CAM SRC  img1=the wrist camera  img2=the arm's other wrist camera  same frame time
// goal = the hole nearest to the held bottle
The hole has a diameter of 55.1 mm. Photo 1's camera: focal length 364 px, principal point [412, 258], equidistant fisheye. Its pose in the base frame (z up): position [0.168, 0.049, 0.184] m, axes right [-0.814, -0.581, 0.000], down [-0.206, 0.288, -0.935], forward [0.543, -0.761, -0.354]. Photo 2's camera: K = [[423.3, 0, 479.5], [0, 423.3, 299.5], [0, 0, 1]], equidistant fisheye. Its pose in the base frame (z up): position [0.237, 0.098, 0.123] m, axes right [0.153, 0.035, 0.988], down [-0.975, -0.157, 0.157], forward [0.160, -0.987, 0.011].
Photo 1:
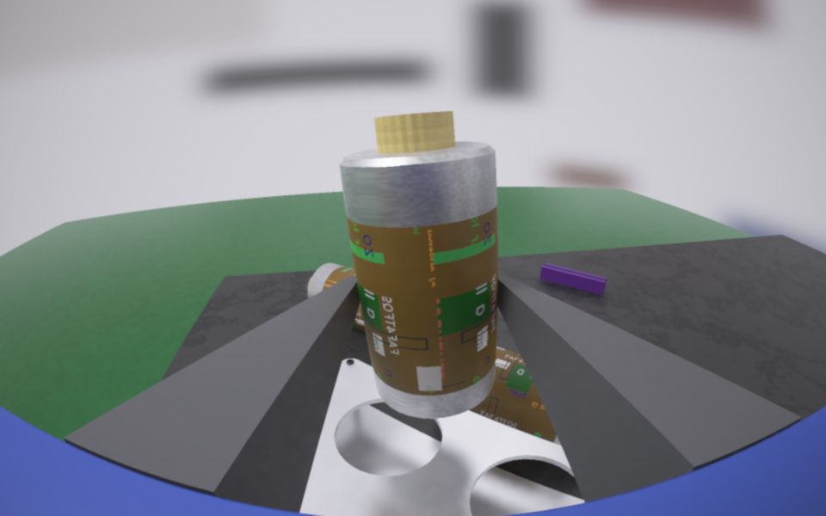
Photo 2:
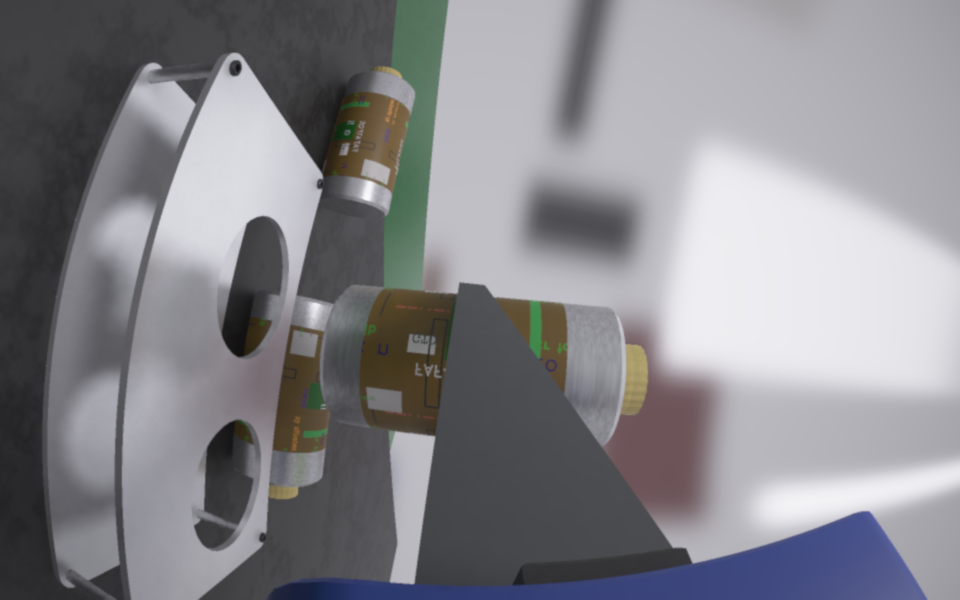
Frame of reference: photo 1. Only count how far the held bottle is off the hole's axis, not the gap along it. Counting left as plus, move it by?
22.6 mm
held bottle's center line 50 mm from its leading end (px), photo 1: [427, 279]
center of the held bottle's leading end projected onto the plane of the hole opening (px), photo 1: [432, 431]
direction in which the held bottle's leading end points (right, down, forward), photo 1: [0.09, 0.92, 0.38]
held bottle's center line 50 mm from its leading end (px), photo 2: [474, 368]
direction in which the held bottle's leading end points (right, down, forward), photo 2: [-0.99, -0.09, 0.05]
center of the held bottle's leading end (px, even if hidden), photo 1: [435, 378]
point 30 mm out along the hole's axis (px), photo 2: [327, 300]
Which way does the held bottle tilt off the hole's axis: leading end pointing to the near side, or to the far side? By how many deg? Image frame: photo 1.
far side, 1°
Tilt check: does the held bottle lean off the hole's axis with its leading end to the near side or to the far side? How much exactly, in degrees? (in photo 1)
far side, 1°
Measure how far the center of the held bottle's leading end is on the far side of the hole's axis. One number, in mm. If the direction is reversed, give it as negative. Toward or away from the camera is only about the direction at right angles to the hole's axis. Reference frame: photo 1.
+0.9
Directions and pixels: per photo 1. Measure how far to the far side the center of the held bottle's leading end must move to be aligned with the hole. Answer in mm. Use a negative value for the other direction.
-0.9
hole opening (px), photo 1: [388, 433]
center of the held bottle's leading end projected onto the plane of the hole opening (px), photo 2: [264, 336]
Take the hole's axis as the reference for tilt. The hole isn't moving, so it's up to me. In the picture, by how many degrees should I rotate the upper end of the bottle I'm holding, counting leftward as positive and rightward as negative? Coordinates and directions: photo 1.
-5°
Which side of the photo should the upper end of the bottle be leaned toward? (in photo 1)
The right.
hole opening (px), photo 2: [257, 288]
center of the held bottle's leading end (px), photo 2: [345, 353]
